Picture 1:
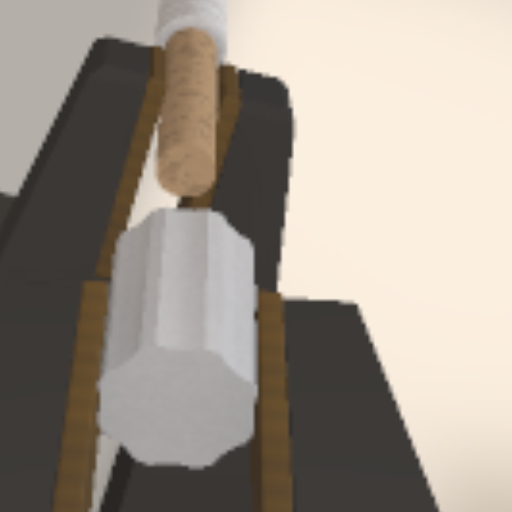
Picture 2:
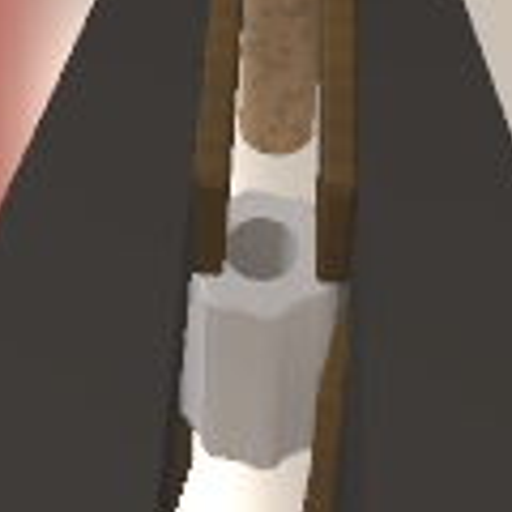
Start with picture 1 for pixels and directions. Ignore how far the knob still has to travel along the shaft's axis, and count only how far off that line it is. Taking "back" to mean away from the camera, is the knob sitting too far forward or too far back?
too far back
